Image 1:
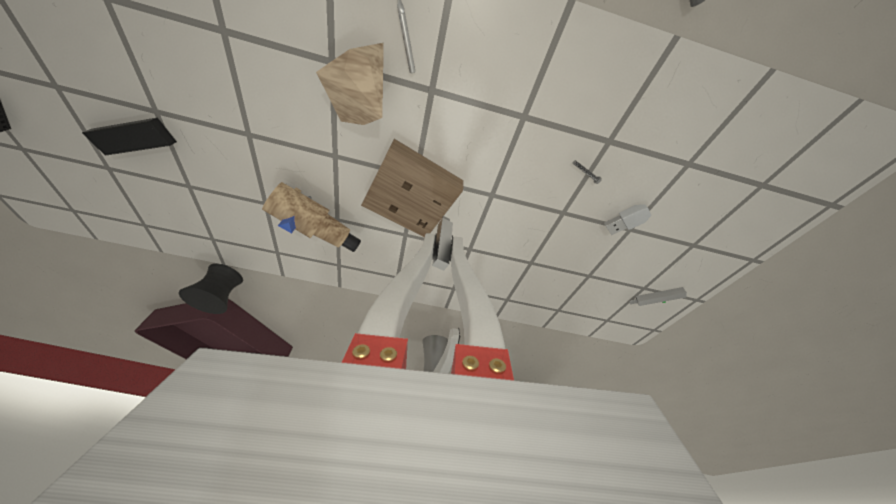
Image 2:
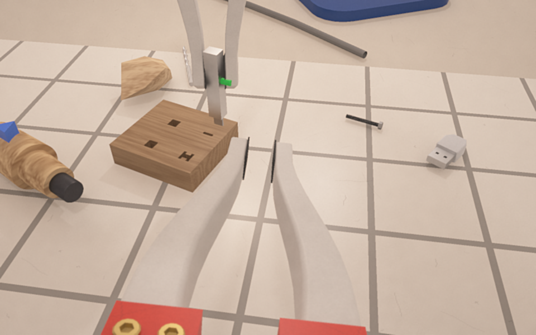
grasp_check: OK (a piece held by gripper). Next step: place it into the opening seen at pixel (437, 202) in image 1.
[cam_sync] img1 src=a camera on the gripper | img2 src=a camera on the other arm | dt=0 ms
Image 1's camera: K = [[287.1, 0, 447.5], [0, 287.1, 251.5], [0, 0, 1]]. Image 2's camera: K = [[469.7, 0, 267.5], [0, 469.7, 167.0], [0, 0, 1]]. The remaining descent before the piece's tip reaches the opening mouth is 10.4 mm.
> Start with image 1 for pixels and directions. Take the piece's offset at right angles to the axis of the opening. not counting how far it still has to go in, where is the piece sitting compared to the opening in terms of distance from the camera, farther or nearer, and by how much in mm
farther, 4.3 mm
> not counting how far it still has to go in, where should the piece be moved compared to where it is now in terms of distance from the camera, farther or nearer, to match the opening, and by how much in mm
nearer, 4.3 mm
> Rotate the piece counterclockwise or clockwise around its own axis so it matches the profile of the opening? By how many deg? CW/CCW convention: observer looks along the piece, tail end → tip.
Unclear from this view: probably between 6° clockwise and 28° counterclockwise. I'd look again from closer, or from another side.
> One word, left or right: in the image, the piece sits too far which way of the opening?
right
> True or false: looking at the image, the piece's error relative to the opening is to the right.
True
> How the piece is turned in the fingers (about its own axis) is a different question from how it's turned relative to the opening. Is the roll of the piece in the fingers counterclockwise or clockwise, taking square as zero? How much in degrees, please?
Hard to tell from this view: somewhere between 29° clockwise and 4° counterclockwise. A closer look or another angle would help.
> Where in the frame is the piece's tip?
[446, 217]
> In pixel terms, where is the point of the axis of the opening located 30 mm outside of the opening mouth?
[433, 228]
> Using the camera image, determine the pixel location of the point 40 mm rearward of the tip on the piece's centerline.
[441, 257]
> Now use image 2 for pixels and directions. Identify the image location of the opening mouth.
[208, 134]
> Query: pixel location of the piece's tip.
[218, 124]
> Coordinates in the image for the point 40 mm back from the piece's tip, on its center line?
[213, 62]
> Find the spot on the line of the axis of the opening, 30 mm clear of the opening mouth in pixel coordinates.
[203, 91]
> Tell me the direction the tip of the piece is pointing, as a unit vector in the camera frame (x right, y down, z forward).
[0.00, 0.75, 0.66]
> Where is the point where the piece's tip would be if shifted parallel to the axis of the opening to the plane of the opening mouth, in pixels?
[220, 138]
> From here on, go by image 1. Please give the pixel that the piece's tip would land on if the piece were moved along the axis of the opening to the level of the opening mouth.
[447, 209]
